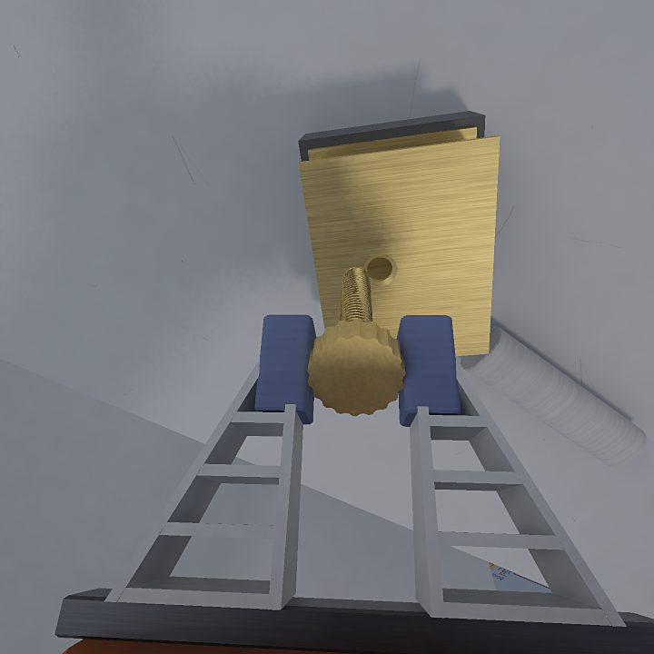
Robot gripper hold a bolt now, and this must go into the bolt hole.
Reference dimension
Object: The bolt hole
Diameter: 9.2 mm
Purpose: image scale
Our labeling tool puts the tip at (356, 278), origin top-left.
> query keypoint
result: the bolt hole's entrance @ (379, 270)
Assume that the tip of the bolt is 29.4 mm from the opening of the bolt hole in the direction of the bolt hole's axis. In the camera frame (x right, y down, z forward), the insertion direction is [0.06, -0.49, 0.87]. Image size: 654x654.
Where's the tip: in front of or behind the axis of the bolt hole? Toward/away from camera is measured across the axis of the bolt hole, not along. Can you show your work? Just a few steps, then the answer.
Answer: Tip at (356, 278), bolt hole at (379, 270)
Gap along the axis ≈ 29.4 mm
Pushed straight in, it lands at (356, 245)
Its miss has a component of 26.3 px toward the viewer
Scale that way ≈ 2.67 px/mm
Offset = 26.3 / 2.67 = 9.9 mm
Final answer: In front
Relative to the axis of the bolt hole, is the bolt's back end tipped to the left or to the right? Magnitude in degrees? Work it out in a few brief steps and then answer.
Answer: Tip at (356, 278)
30 mm back along its center line: (356, 329)
If it were straight, that would be at (356, 329)
The difference has a component of 0.0 px to the right
At about 4.3 px/mm, that's 0.0 / 4.3 = 0.0 mm
Its back end leans asin(0.0 / 30) = 0° that way
Final answer: 0°
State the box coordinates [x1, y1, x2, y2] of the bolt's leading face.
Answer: [343, 266, 369, 290]
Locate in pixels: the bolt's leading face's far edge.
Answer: (357, 290)
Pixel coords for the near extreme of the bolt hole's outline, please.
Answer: (379, 258)
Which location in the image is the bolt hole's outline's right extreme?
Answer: (392, 269)
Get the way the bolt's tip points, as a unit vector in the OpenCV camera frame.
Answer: [0.06, -0.49, 0.87]
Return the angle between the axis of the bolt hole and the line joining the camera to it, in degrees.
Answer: 22°
